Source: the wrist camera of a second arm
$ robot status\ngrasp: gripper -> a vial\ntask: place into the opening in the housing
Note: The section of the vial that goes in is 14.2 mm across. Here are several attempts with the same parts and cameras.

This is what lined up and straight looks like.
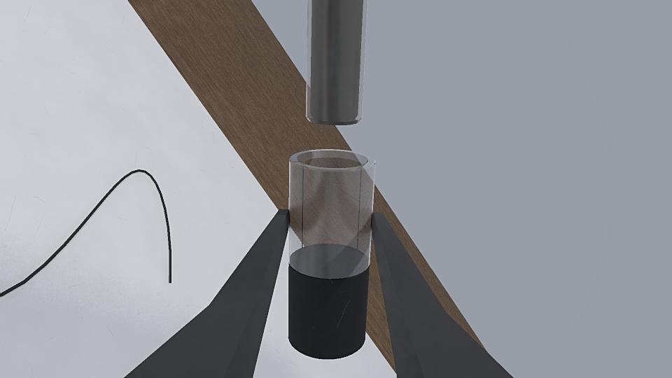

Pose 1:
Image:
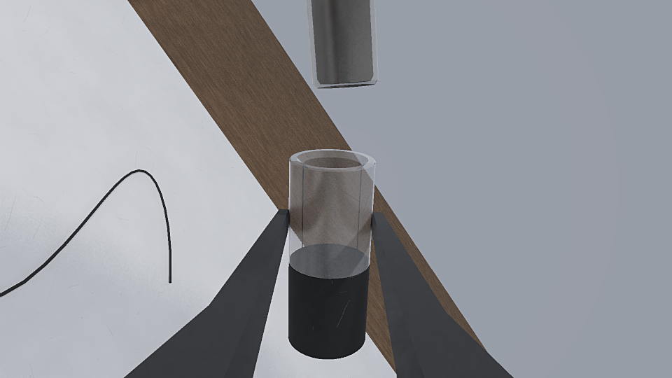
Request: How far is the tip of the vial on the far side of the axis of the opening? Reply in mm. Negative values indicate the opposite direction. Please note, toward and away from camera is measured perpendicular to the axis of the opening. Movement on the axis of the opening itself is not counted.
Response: -16
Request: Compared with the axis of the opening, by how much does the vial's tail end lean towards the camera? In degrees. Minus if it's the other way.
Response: -4
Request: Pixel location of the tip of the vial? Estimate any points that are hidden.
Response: (345, 86)
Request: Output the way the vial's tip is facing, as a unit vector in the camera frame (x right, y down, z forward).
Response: [0.07, 0.97, 0.24]

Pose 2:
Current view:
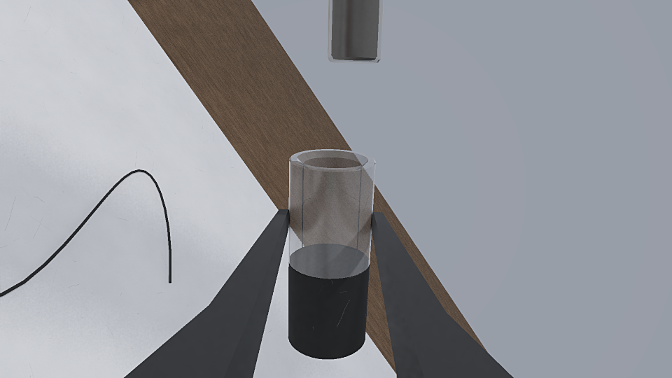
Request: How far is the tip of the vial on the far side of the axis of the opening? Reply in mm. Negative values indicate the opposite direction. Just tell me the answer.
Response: 10
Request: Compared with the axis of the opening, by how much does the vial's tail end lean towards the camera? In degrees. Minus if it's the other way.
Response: -6
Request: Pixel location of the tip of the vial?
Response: (353, 62)
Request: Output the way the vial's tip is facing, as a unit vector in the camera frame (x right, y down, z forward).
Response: [-0.03, 0.98, 0.21]

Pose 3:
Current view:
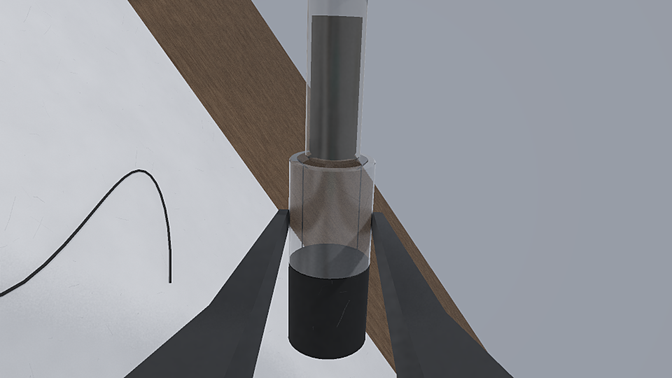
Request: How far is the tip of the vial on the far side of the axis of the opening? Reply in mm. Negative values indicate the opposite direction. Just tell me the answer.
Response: 0
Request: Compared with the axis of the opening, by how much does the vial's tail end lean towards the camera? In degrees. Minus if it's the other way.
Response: 0
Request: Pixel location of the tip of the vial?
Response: (332, 157)
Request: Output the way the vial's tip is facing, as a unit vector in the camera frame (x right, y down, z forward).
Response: [-0.03, 0.95, 0.31]

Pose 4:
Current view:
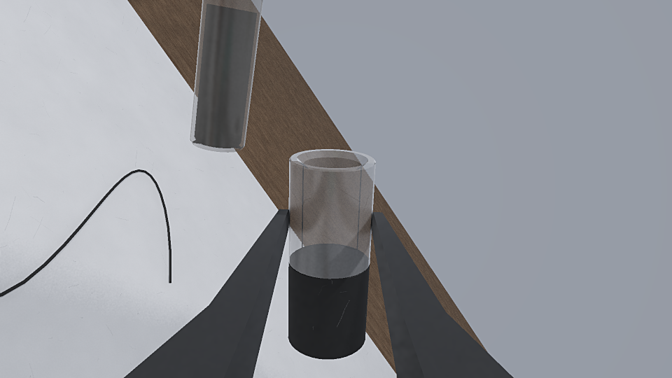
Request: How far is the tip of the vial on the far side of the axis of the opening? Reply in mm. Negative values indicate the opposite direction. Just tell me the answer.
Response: 7
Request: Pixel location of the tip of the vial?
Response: (217, 145)
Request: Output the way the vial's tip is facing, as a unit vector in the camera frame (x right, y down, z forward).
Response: [-0.18, 0.94, 0.30]

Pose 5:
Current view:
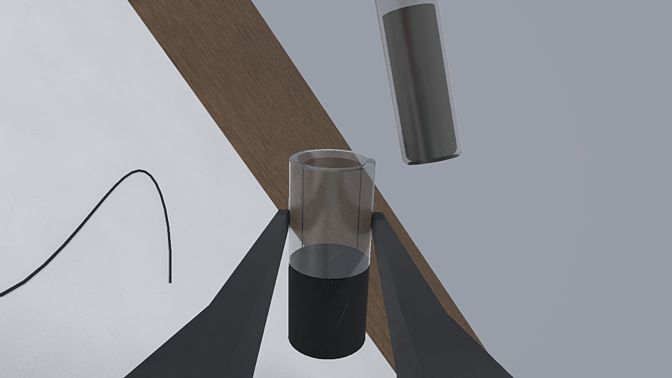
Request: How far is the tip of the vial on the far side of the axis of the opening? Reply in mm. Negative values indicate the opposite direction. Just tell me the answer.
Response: -8
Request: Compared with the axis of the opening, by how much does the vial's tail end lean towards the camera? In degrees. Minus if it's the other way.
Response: -9
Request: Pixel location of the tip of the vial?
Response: (432, 159)
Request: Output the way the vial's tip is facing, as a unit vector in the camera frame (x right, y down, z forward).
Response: [0.19, 0.97, 0.13]

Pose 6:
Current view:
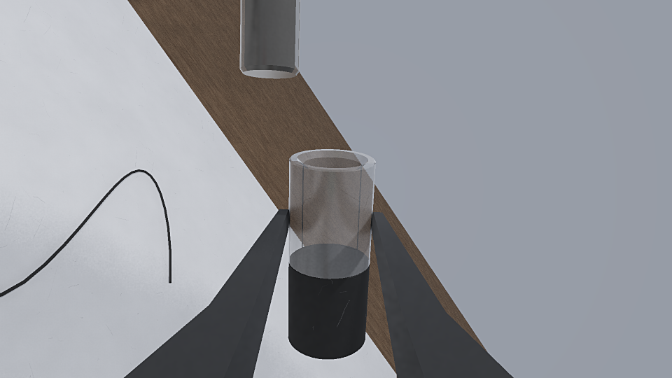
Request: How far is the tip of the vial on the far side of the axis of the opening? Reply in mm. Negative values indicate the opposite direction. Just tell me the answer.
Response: -1
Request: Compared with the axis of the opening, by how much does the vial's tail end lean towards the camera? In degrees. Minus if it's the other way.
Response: -14
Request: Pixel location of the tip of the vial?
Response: (269, 74)
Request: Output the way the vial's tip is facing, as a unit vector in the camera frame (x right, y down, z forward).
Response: [-0.02, 1.00, 0.07]

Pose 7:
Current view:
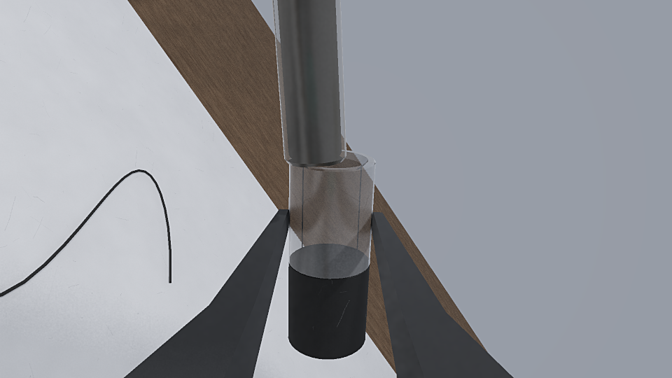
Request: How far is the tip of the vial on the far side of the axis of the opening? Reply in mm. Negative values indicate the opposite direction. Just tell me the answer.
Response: -15
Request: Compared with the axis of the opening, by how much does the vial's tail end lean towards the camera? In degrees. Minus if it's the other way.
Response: 0
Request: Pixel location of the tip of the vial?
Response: (315, 160)
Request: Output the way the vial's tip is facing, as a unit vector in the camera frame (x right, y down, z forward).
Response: [0.04, 0.95, 0.30]
